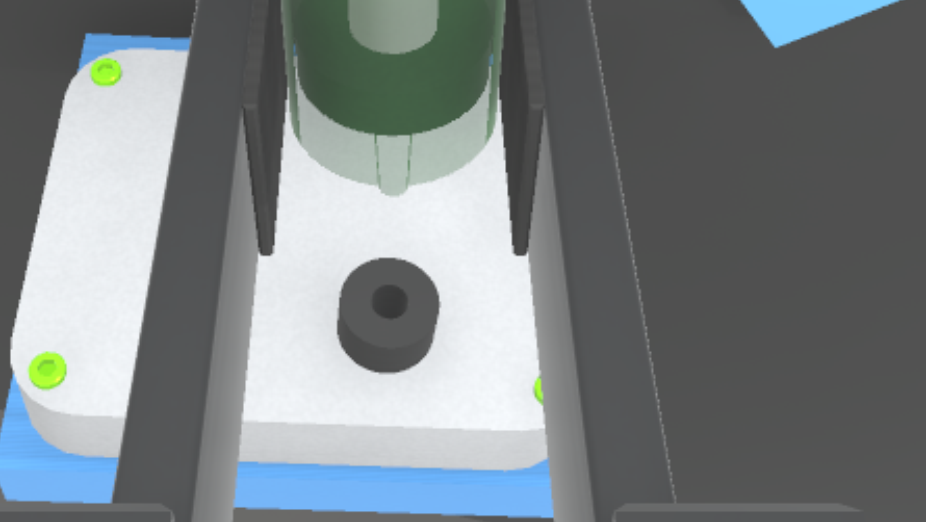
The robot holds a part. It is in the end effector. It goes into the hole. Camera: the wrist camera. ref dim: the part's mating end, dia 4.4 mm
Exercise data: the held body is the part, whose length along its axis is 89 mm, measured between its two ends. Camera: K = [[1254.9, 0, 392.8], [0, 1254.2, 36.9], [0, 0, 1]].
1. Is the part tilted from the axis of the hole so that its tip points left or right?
right

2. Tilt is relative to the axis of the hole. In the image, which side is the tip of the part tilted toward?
Right

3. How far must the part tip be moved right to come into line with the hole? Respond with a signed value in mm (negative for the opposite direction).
+1.6

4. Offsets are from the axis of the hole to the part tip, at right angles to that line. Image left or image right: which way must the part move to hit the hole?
Image right

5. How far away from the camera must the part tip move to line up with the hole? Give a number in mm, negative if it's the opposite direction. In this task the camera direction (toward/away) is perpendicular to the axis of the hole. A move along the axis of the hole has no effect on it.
-2.9

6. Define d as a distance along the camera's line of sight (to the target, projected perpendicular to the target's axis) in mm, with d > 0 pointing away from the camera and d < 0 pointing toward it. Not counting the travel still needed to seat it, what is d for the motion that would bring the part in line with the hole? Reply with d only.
-2.9

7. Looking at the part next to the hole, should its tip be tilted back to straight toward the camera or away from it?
Its tip should be tilted back away from the camera.

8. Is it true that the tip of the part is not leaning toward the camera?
No

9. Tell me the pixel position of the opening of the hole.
(389, 301)

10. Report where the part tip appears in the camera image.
(393, 185)

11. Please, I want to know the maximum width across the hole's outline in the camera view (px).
38

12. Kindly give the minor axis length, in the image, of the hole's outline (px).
34

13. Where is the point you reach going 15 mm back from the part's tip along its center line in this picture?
(393, 95)

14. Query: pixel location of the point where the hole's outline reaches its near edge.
(387, 318)

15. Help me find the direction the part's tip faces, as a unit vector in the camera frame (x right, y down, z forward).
[0.00, 0.73, 0.68]

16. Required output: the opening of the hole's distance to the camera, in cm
16.6 cm

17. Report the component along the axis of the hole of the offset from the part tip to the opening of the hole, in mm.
22.4

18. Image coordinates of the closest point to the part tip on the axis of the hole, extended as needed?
(404, 207)

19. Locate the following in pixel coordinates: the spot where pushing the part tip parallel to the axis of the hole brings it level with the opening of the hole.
(380, 280)

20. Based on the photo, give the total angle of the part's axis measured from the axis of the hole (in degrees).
8
